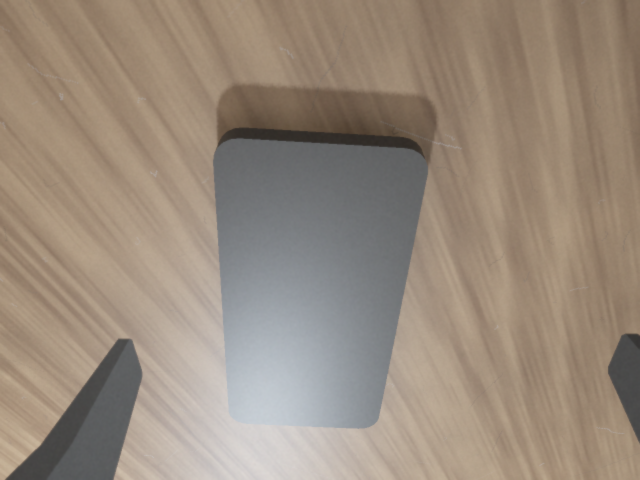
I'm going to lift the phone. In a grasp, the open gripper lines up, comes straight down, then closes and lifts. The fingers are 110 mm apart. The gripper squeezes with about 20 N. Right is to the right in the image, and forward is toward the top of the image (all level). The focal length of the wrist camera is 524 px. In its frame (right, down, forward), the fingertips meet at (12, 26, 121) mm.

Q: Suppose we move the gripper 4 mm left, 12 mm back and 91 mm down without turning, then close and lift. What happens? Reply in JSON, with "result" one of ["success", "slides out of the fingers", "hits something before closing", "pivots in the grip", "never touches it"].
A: {"result": "success"}
